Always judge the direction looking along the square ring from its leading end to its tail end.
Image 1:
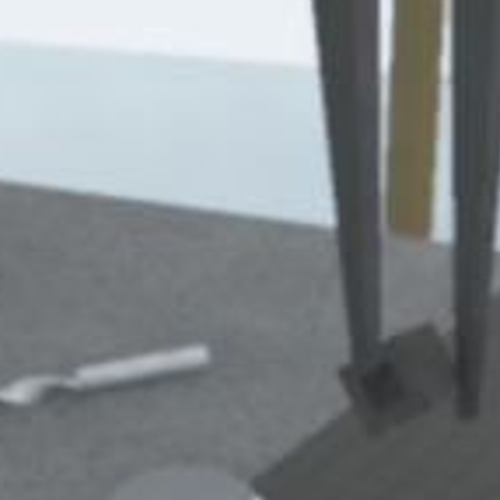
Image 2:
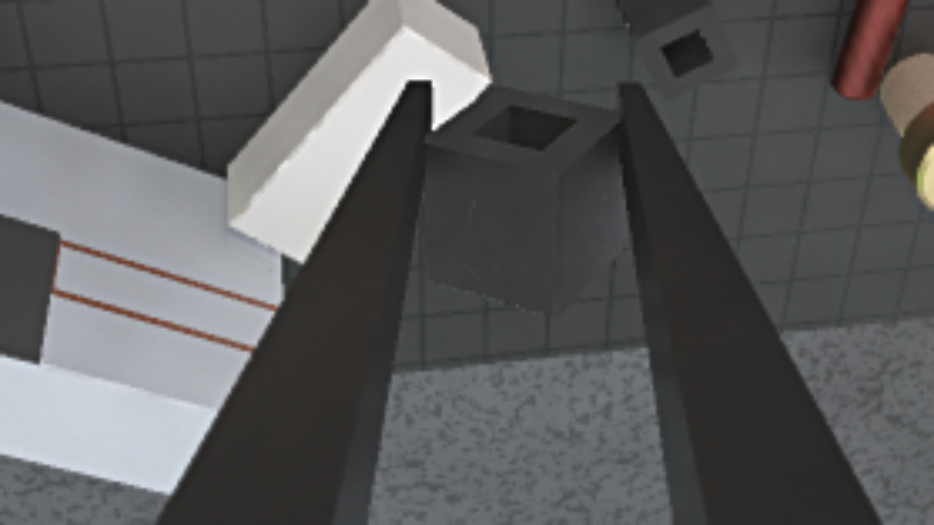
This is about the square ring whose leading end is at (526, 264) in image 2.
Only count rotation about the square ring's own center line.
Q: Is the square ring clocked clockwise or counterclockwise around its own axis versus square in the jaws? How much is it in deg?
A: 29° counterclockwise
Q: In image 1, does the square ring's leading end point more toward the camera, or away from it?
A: toward
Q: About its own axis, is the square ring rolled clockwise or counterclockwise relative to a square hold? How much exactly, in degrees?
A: 29° counterclockwise
